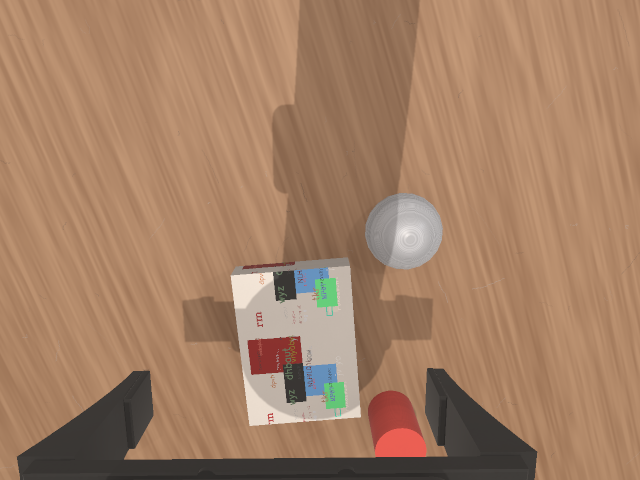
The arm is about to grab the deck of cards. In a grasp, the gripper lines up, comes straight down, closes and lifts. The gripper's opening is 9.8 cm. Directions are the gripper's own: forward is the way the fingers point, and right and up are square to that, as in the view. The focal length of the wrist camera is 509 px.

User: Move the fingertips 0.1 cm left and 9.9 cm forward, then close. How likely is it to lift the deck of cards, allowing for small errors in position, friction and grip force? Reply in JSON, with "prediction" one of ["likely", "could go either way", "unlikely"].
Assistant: {"prediction": "likely"}

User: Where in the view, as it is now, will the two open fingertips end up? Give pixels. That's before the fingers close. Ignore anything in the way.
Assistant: (207, 301) and (385, 299)

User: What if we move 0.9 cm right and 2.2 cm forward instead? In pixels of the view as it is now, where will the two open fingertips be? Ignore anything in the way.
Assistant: (192, 364) and (436, 362)

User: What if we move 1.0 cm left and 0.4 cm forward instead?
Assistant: (129, 387) and (397, 384)

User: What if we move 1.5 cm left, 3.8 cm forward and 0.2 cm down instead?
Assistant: (144, 351) and (371, 350)

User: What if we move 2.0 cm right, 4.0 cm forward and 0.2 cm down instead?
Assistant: (227, 351) and (451, 349)

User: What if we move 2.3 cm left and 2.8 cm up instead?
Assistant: (79, 320) and (363, 318)

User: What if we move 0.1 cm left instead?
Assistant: (149, 392) and (422, 390)

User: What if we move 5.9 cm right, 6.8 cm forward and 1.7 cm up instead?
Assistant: (317, 288) and (519, 286)
